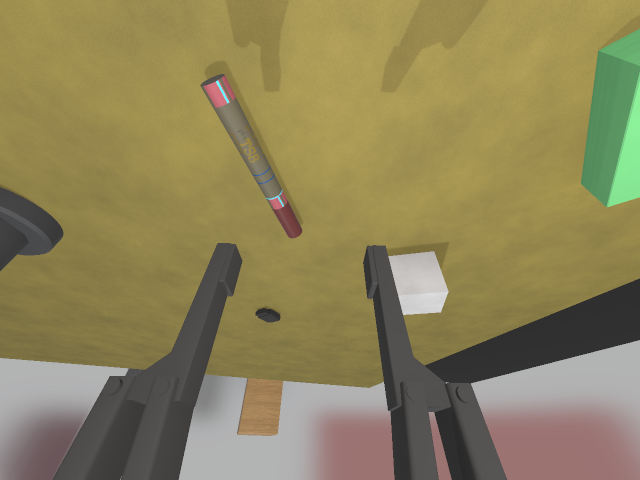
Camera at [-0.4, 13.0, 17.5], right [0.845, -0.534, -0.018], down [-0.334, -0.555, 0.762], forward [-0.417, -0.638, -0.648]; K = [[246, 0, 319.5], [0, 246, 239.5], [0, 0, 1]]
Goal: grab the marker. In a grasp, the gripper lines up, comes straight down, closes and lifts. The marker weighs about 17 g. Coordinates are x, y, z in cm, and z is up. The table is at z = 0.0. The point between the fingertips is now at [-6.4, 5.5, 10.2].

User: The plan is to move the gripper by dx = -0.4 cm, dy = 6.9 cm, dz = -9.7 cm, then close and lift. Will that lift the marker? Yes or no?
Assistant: No
